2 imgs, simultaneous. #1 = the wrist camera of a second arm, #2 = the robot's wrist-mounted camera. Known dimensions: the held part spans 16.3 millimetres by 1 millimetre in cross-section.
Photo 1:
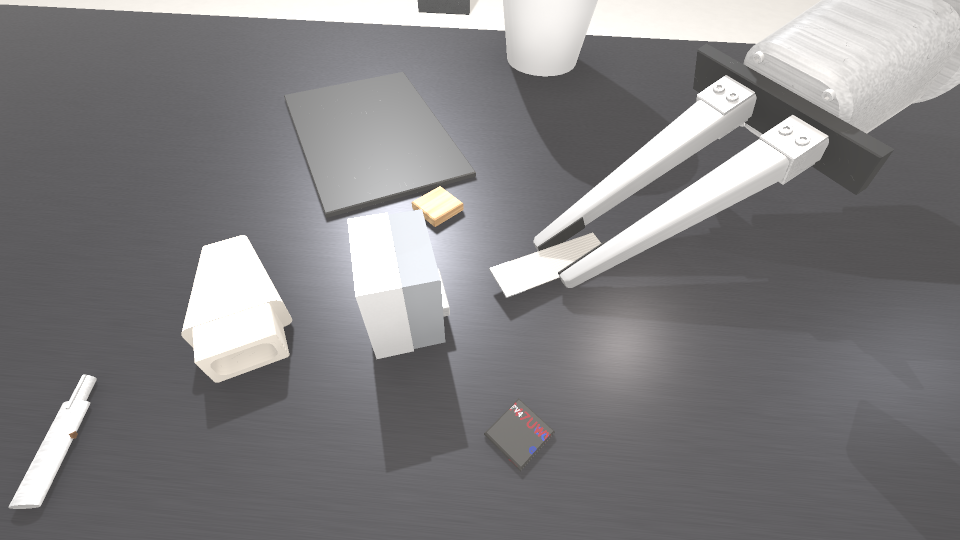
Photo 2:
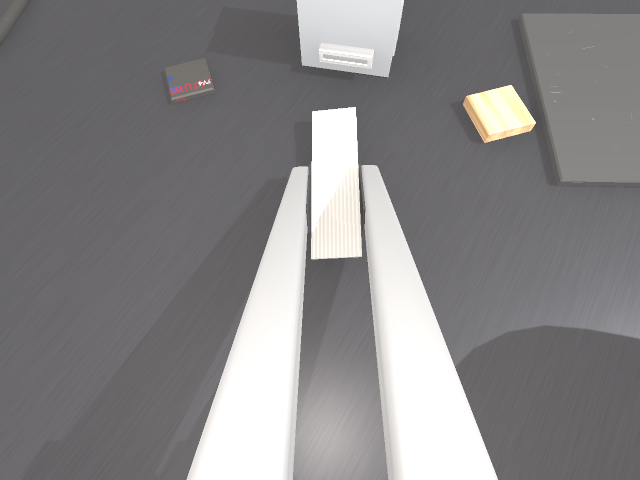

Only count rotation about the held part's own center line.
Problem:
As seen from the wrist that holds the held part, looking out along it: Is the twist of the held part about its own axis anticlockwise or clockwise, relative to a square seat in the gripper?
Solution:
Anticlockwise

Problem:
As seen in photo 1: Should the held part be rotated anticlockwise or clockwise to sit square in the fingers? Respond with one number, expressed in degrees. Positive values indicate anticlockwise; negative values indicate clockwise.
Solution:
+6

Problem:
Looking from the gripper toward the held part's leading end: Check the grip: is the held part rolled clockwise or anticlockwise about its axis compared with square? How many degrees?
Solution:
6° anticlockwise

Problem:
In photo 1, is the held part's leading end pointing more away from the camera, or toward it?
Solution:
Toward

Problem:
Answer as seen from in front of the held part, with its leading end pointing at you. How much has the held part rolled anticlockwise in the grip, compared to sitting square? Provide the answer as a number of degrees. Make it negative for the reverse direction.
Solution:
-6
